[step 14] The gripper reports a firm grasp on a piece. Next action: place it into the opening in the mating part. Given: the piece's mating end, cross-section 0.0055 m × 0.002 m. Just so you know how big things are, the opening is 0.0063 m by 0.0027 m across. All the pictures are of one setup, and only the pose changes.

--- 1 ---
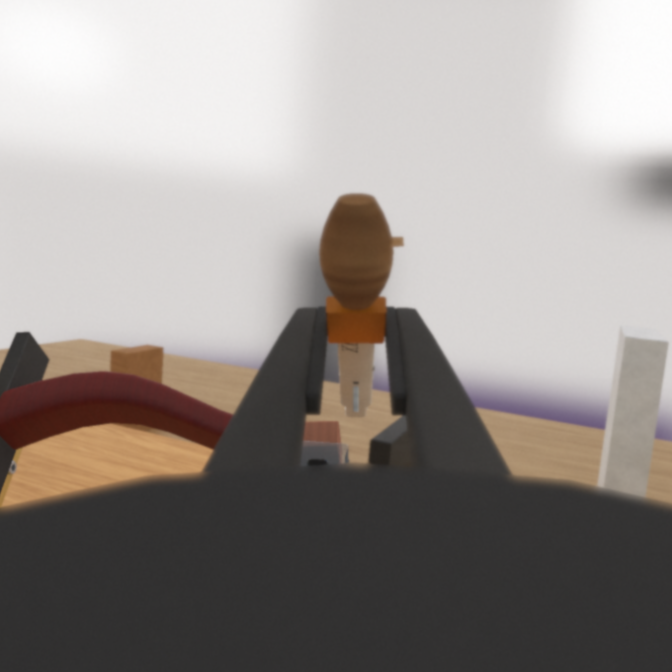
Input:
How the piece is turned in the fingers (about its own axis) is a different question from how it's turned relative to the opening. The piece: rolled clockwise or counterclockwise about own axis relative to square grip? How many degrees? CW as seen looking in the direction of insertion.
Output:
0 deg
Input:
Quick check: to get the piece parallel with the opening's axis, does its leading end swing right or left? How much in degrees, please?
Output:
Left, 7 deg
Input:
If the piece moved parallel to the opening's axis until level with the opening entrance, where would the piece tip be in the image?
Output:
(340, 465)
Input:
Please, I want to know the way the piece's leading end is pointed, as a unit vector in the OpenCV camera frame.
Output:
[0.02, 0.51, 0.86]

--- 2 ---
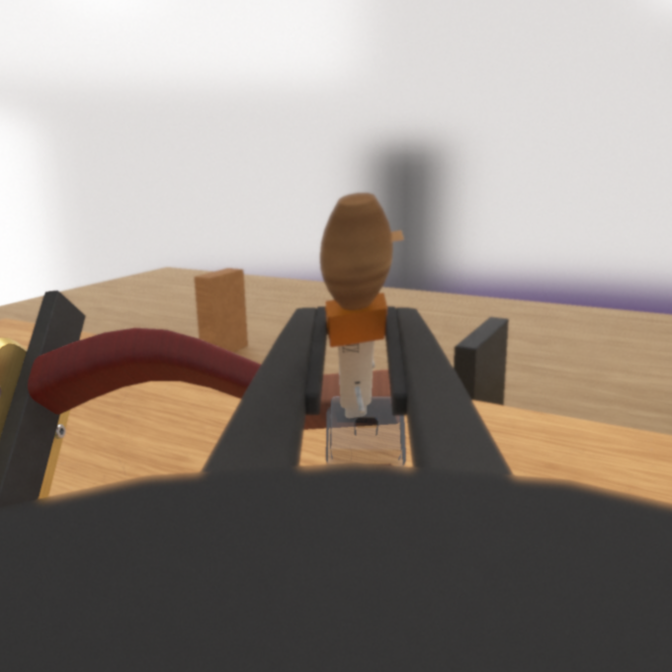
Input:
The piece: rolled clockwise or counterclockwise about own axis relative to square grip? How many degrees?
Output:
Counterclockwise, 10 deg
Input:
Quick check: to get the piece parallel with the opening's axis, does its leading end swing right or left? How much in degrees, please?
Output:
0 deg
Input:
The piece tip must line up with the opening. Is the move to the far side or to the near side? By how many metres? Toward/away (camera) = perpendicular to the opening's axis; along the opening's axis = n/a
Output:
Near side, 0.0020 m
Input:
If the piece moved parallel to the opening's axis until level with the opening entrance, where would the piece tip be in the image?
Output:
(355, 415)
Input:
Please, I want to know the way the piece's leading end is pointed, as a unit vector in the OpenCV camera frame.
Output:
[0.02, 0.51, 0.86]

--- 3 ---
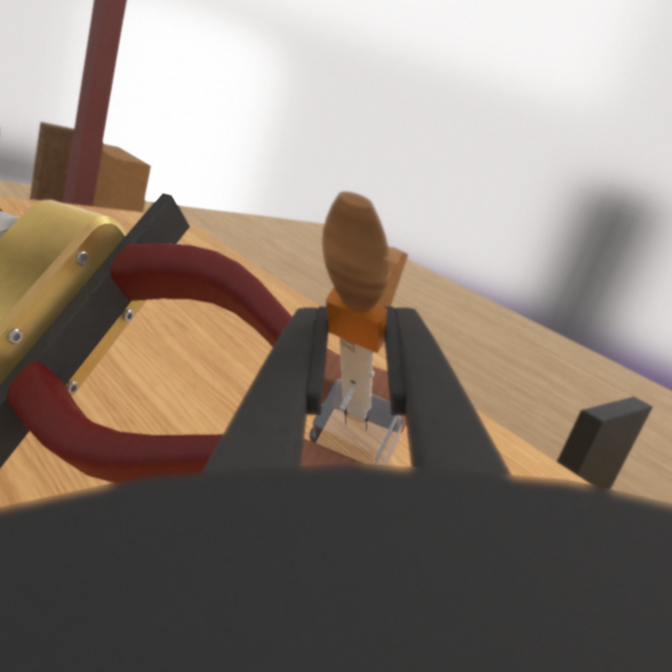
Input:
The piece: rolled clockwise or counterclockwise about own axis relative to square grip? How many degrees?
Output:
Clockwise, 26 deg
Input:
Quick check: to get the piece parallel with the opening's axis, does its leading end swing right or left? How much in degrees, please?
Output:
0 deg
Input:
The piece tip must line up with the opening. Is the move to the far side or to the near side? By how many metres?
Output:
Near side, 0.0003 m
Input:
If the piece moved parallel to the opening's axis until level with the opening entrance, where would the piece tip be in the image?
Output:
(356, 413)
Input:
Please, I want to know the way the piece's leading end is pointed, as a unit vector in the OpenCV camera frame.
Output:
[0.03, 0.50, 0.86]

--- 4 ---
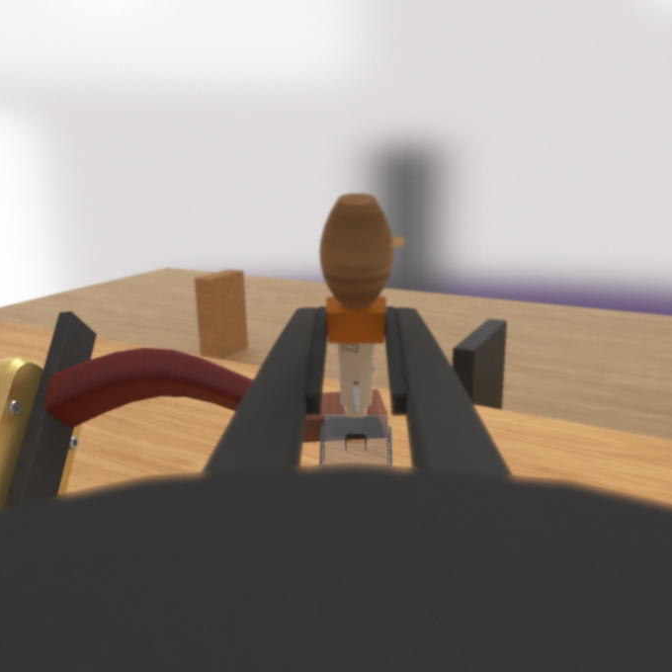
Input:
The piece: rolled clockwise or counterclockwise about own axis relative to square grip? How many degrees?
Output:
0 deg
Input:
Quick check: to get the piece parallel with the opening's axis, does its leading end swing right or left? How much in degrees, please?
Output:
0 deg
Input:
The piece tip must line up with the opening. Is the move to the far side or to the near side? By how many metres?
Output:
0.0000 m
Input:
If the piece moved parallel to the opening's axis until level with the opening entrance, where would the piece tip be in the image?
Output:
(355, 438)
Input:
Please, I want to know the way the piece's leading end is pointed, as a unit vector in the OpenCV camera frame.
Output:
[0.02, 0.51, 0.86]

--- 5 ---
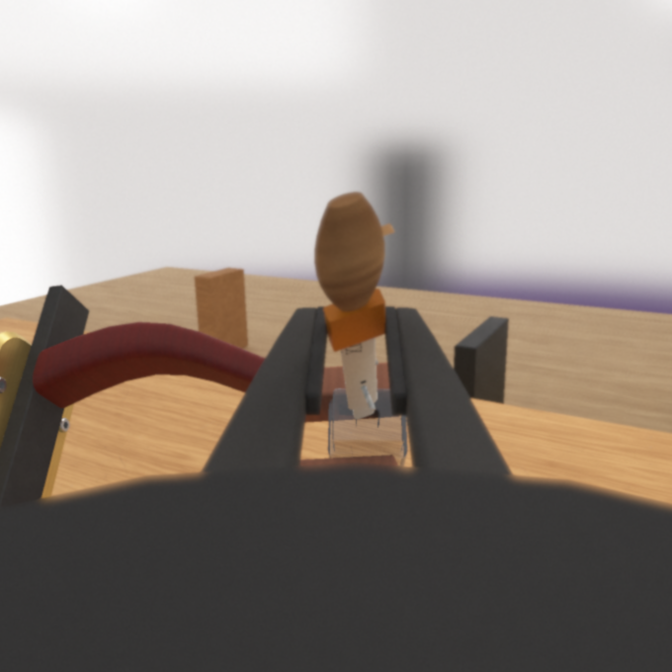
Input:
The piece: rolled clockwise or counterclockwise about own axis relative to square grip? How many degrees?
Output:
Counterclockwise, 21 deg
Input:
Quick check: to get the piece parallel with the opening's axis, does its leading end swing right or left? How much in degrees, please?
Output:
Left, 3 deg
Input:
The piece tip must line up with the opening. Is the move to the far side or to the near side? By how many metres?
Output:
Far side, 0.0005 m
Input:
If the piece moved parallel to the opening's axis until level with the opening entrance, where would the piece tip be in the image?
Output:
(363, 416)
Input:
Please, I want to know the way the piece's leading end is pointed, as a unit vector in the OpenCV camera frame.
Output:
[0.07, 0.50, 0.86]

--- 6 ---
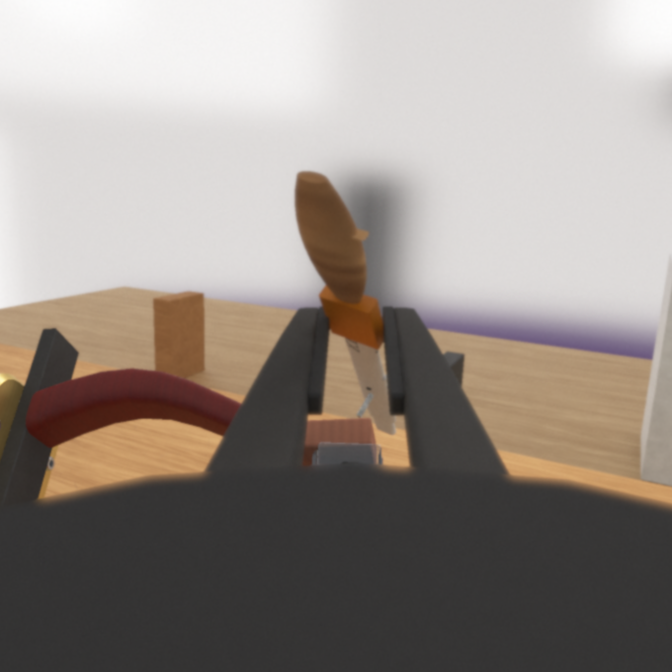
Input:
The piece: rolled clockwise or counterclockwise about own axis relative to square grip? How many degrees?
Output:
Clockwise, 29 deg
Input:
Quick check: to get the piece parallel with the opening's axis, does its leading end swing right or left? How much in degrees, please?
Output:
Left, 15 deg
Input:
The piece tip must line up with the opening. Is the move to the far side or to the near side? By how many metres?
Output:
Near side, 0.0026 m
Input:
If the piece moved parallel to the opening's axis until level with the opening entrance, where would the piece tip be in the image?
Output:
(375, 465)
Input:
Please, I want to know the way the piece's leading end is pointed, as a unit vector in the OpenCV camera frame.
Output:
[0.20, 0.59, 0.78]

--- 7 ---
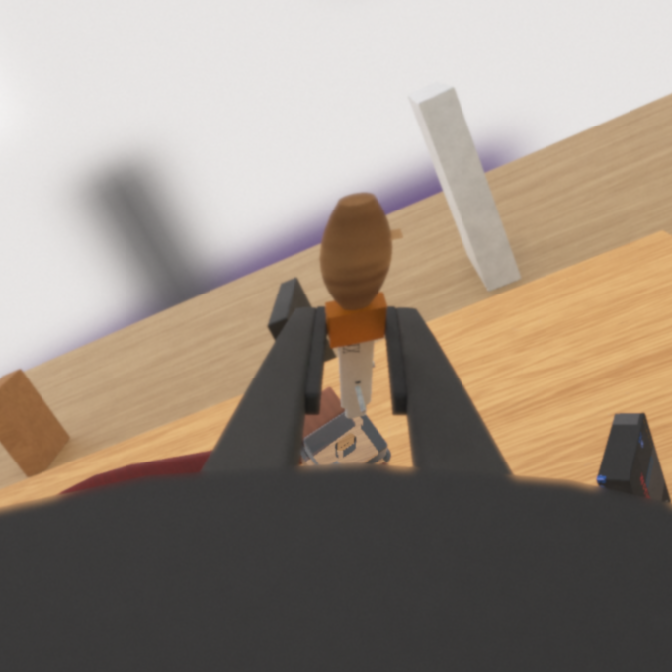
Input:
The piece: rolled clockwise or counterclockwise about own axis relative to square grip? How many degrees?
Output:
Counterclockwise, 13 deg
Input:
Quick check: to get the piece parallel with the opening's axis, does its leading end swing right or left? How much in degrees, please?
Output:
Left, 1 deg
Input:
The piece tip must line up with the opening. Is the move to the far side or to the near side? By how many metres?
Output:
Near side, 0.0043 m
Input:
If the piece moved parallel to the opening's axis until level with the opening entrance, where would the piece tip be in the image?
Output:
(355, 427)
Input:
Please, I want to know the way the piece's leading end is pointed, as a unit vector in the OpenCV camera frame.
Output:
[0.02, 0.51, 0.86]
